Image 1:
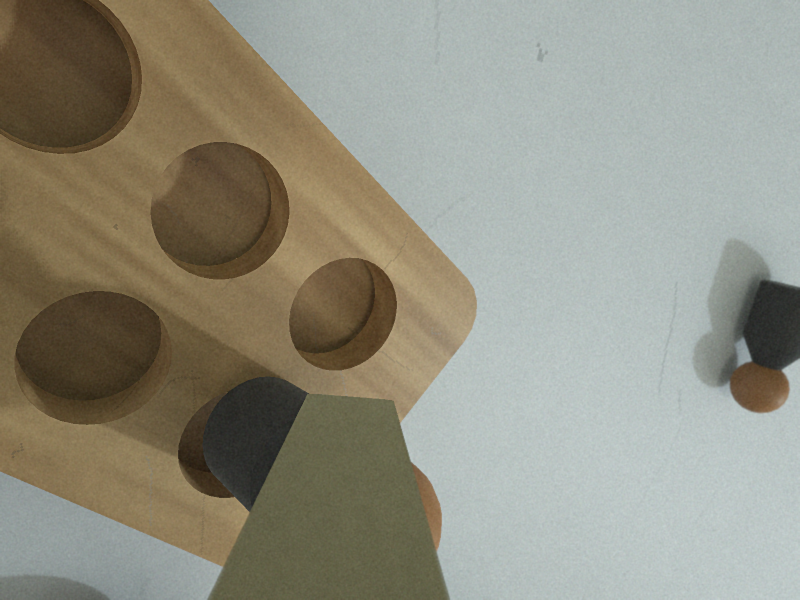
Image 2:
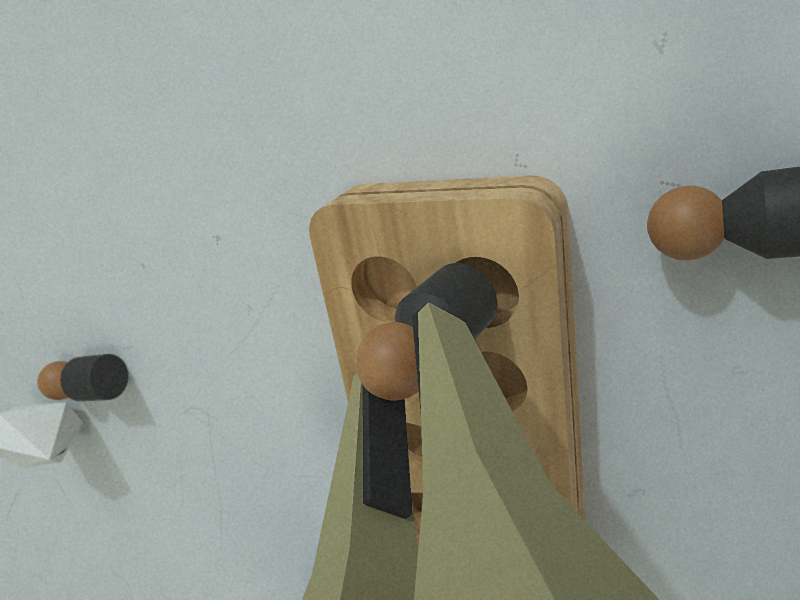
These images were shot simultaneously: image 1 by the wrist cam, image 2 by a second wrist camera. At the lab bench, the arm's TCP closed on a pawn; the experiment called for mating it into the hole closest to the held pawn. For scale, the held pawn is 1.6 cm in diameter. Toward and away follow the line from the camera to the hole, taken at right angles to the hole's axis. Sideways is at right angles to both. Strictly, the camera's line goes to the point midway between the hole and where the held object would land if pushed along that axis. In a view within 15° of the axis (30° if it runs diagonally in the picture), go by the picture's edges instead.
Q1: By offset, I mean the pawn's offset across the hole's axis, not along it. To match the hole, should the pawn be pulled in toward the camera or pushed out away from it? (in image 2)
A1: Pulled in

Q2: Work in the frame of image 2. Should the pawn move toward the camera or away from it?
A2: toward

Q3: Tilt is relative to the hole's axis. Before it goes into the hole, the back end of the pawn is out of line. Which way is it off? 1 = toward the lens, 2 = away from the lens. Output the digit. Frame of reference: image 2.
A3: 2

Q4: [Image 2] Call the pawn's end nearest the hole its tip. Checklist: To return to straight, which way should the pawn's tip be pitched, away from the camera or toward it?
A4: The tip should be pitched 5° away from the camera.

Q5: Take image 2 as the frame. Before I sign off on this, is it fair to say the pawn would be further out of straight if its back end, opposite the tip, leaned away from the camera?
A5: Yes

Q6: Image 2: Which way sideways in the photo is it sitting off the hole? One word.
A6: left

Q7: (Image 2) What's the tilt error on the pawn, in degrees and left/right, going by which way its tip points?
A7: 8° right

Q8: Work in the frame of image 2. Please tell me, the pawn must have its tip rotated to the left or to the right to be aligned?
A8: To the left.

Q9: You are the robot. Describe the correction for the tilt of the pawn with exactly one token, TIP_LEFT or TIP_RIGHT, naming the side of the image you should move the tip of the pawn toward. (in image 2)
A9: TIP_LEFT
